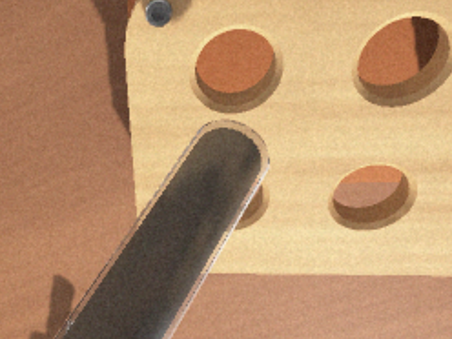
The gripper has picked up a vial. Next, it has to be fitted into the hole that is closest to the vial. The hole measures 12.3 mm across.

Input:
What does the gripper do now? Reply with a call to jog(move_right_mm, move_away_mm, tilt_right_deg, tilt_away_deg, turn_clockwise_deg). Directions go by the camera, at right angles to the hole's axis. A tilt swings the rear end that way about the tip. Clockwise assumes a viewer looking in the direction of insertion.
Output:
jog(1.4, -5.6, 27, -10, 0)
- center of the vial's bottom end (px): (233, 148)
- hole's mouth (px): (235, 71)
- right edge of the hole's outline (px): (276, 63)
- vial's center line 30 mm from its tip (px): (131, 308)
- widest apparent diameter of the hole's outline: 84 px
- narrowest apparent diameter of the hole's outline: 74 px
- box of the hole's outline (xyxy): [195, 31, 276, 108]
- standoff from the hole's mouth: 14 mm
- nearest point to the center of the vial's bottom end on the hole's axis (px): (240, 111)
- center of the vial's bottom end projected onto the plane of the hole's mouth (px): (229, 106)
